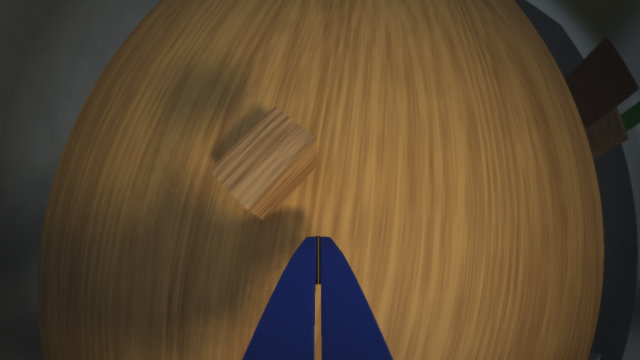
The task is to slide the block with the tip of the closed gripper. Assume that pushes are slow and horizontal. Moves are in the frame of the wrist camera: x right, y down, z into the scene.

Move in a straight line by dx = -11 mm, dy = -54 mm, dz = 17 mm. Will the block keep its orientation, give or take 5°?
No

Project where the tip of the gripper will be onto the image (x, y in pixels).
(301, 149)

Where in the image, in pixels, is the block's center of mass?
(269, 168)

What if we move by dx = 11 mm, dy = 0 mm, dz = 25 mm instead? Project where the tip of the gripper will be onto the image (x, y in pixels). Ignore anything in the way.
(335, 230)
